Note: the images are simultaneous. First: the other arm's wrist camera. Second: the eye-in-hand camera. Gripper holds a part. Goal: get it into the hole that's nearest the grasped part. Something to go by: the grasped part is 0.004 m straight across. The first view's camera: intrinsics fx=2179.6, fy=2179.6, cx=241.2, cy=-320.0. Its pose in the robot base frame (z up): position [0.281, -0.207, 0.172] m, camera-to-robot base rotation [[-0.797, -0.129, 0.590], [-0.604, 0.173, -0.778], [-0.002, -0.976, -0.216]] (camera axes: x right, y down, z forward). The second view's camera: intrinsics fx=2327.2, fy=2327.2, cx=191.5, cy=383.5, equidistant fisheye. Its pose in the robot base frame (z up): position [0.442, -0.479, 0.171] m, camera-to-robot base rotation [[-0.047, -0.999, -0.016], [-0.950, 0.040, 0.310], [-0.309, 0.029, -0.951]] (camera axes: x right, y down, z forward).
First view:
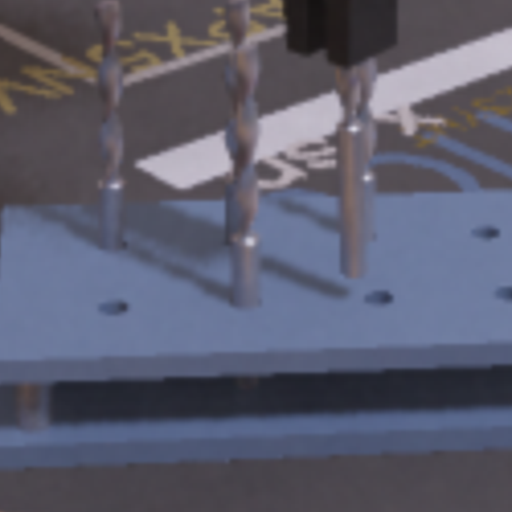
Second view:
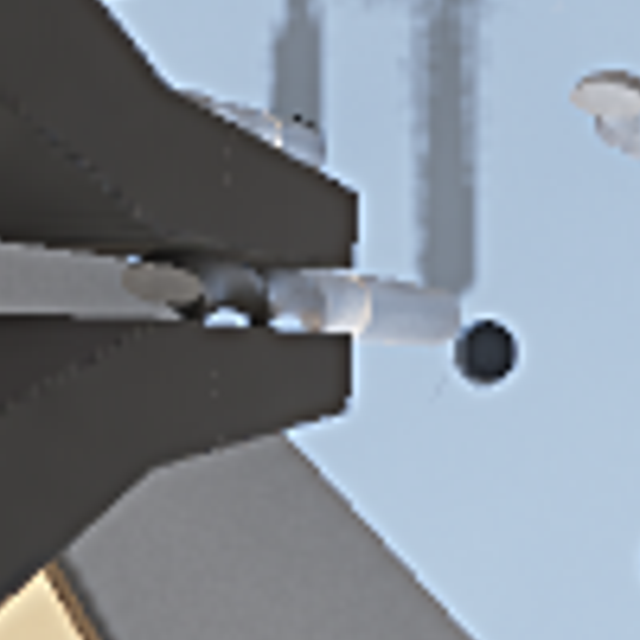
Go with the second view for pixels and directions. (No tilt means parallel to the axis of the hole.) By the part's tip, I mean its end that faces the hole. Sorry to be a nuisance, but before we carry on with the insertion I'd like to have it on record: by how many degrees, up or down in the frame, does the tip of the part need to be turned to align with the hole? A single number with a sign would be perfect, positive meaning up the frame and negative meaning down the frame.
+2°
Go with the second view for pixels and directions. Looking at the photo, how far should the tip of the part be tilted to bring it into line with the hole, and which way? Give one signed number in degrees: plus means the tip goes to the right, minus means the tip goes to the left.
-2°
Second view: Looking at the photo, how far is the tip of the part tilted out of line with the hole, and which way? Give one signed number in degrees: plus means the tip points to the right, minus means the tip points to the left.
2°
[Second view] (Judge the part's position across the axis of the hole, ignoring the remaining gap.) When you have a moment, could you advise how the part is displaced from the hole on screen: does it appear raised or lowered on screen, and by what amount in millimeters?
Raised, 2 mm
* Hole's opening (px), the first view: [377, 297]
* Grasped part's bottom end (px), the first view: [354, 273]
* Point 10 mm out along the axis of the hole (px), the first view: [378, 233]
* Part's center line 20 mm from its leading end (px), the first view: [349, 145]
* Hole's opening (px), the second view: [484, 351]
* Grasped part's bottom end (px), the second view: [433, 317]
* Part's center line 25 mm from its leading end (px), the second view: [328, 304]
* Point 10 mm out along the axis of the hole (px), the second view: [454, 354]
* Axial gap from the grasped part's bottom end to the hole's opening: 4 mm
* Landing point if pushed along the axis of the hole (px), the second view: [446, 317]
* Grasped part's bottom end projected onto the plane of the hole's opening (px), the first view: [353, 299]
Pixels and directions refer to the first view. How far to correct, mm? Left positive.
-3 mm
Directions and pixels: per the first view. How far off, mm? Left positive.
3 mm
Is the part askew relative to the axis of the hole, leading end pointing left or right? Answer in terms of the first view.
Right
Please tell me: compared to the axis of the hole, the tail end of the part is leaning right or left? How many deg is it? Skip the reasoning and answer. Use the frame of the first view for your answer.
2° left
